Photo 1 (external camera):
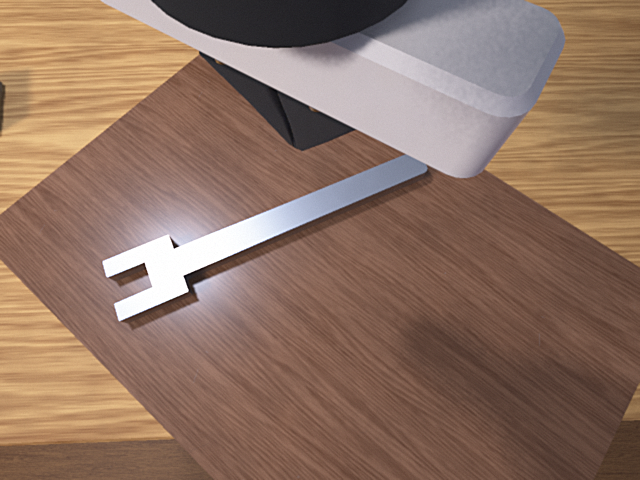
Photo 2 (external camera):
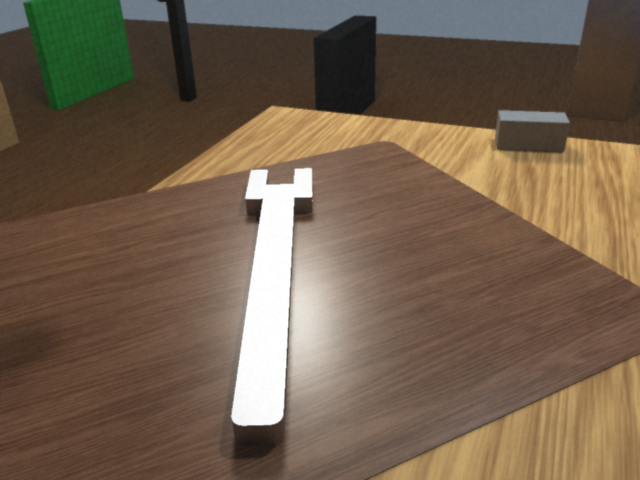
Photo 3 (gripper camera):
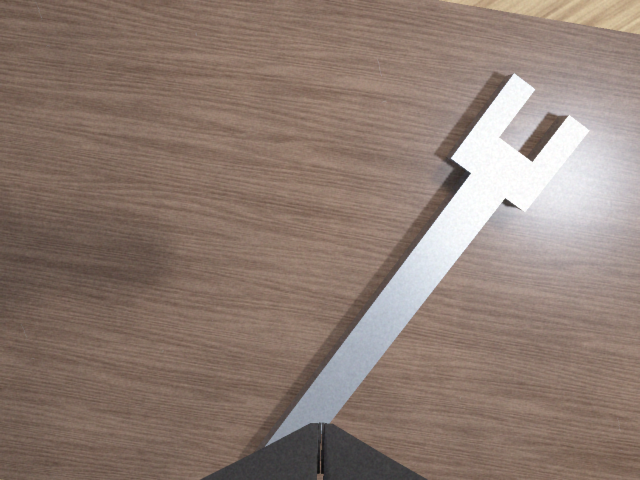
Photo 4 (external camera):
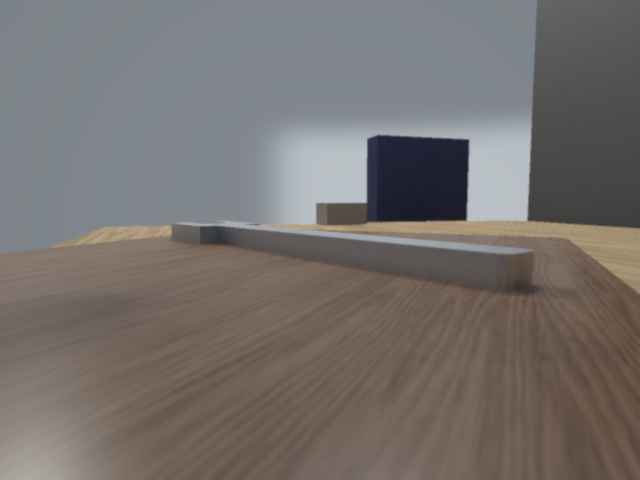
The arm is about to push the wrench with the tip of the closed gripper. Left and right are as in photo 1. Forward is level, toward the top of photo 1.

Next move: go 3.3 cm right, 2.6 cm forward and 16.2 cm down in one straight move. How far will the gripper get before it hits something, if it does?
All the way
